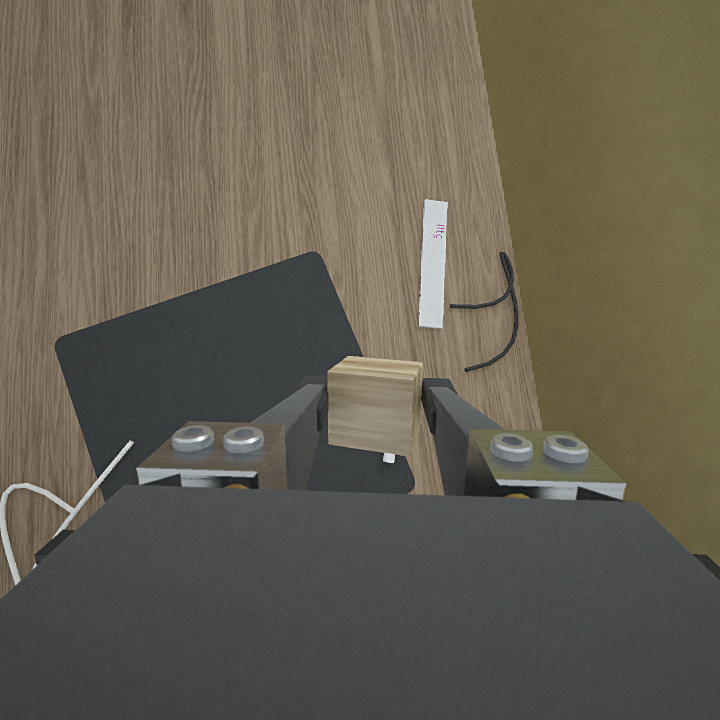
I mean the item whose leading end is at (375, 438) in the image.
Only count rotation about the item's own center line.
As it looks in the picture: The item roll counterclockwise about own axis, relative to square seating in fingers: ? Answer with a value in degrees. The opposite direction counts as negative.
-14.2
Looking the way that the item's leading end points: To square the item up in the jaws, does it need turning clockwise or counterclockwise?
counterclockwise
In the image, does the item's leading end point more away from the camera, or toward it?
away
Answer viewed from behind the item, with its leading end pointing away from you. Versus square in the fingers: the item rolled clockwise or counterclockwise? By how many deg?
clockwise, 14.2°
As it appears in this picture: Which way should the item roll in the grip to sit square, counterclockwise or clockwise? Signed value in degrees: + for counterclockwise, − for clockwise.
14.2
